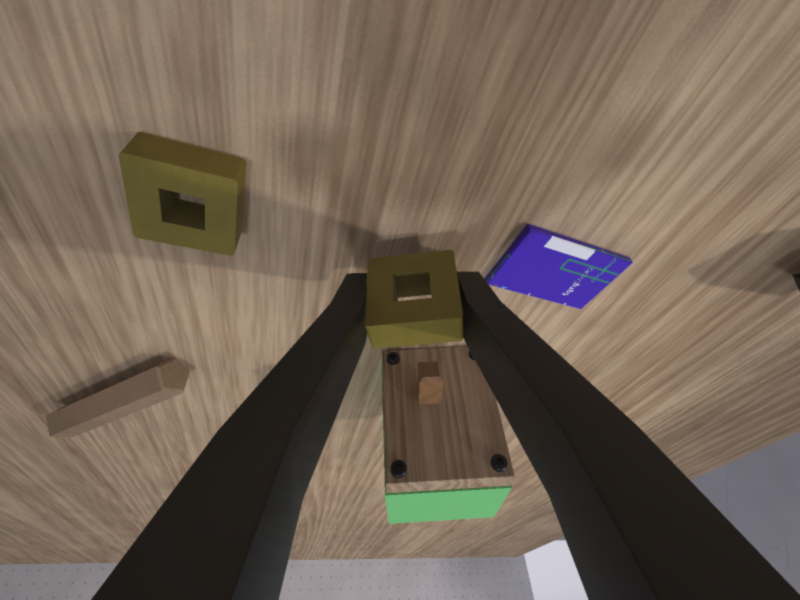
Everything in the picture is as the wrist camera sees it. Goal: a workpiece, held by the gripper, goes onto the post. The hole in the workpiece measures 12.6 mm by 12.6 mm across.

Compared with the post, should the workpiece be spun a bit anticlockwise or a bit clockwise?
anticlockwise
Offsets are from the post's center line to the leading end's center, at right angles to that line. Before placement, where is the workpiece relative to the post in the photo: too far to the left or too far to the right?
It's too far to the left.
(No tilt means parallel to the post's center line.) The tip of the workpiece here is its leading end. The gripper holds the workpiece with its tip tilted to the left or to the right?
The tip is tilted to the right.
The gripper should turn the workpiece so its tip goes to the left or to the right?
So the tip goes to the left.
